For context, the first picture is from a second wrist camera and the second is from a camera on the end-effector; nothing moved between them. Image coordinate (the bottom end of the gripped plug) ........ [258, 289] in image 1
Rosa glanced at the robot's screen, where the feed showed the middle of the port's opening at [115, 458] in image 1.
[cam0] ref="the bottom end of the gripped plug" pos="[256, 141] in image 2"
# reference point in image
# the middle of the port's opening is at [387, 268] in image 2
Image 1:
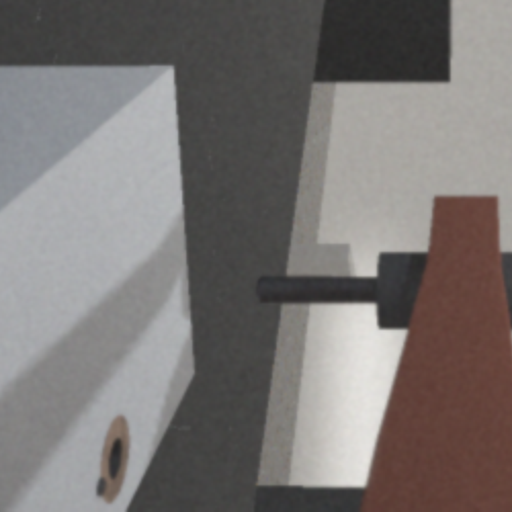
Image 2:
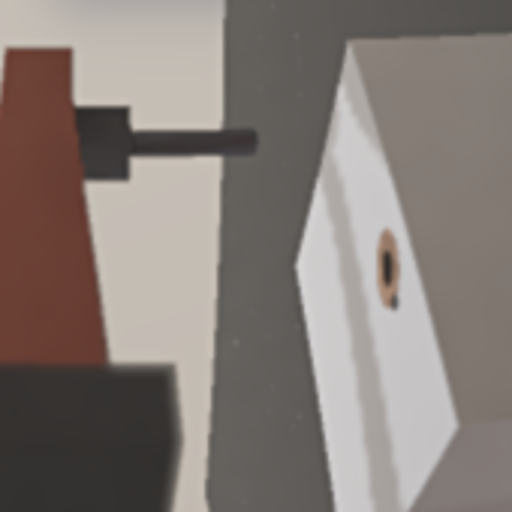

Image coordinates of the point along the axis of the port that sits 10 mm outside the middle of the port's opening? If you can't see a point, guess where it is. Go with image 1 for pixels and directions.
[197, 459]
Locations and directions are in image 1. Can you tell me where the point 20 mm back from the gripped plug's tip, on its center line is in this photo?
[393, 290]
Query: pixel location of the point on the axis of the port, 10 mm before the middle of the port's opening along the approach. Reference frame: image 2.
[306, 273]
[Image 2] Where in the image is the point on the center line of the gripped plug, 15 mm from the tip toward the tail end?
[150, 143]
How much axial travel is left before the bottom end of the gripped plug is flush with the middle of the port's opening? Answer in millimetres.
12 mm
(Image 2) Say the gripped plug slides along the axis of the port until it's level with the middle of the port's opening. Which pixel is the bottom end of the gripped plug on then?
[335, 139]
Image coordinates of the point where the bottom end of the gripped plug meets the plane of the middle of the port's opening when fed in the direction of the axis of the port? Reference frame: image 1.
[181, 289]
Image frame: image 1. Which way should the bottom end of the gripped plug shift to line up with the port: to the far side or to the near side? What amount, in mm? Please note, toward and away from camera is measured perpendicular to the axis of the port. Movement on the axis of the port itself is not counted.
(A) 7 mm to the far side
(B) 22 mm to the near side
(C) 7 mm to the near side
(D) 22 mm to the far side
B
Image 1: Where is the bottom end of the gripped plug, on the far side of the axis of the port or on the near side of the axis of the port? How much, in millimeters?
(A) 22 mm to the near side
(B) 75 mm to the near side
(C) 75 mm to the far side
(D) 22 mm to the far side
D
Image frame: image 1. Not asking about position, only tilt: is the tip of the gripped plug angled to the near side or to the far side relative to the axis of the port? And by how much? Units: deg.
0 degrees
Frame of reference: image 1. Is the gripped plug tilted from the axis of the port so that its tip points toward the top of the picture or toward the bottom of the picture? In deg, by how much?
0 degrees
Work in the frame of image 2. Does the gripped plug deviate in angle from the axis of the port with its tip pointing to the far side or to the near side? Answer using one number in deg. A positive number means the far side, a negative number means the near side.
0
